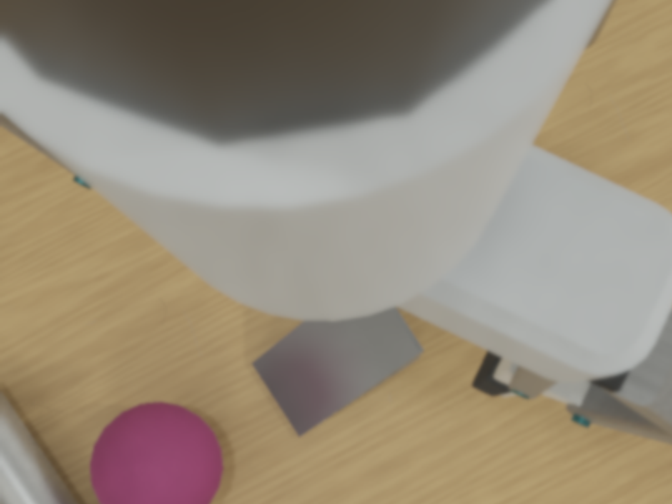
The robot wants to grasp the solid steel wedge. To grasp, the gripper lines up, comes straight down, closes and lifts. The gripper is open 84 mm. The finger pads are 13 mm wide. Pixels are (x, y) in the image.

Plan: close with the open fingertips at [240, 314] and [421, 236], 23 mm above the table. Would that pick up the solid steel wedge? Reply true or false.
false
